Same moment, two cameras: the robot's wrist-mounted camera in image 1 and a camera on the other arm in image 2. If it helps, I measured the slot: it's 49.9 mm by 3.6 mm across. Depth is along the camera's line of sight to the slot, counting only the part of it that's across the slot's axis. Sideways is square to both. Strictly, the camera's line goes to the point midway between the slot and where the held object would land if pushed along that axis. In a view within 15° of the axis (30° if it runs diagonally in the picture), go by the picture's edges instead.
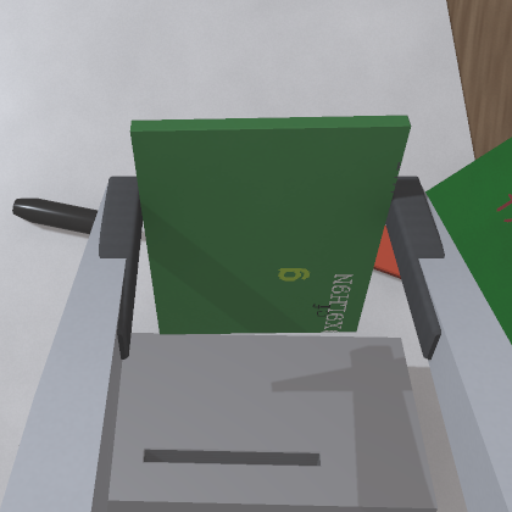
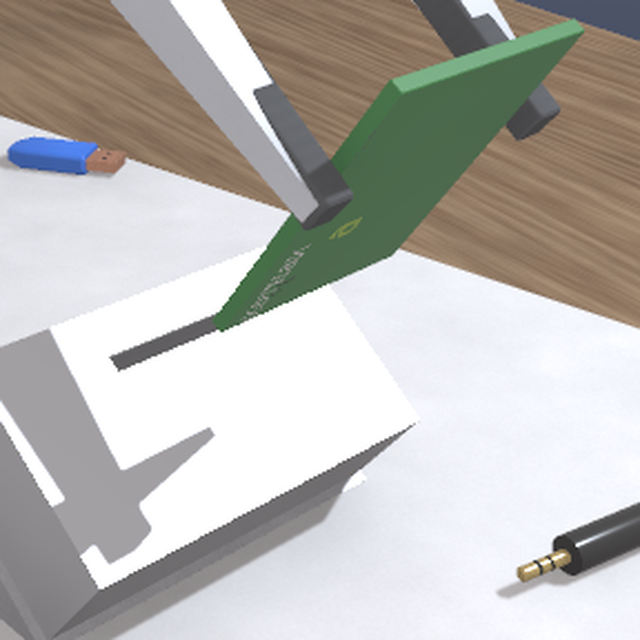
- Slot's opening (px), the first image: (231, 457)
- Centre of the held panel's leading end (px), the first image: (257, 328)
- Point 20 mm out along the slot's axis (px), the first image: (233, 423)
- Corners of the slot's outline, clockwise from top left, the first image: (144, 448), (319, 452), (320, 465), (143, 461)
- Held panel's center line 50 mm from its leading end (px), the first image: (265, 192)
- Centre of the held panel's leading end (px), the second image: (306, 286)
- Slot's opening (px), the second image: (201, 327)
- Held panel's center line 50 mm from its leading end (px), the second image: (437, 124)
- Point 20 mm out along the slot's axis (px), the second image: (240, 282)
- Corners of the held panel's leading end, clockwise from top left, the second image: (211, 321), (383, 245), (392, 256), (220, 333)
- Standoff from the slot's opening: 43.1 mm
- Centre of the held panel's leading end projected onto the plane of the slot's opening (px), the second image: (215, 387)
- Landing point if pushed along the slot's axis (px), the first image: (251, 412)
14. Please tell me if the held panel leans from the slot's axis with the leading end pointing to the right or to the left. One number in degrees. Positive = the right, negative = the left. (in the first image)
1
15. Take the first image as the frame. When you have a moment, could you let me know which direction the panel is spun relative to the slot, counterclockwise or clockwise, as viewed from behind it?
Counterclockwise
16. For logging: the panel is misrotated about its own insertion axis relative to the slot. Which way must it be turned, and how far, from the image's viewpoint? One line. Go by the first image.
clockwise 2 degrees
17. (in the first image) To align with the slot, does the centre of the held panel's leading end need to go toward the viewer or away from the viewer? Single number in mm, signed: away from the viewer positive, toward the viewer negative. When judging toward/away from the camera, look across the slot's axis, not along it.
-14.1
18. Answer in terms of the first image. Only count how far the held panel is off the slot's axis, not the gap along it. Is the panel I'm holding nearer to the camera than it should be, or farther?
It's farther than it should be.
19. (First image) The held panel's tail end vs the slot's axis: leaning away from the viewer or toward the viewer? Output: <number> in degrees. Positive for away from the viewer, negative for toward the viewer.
-3
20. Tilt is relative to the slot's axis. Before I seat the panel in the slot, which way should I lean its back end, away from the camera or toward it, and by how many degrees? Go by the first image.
Away from the camera, by 3 degrees.
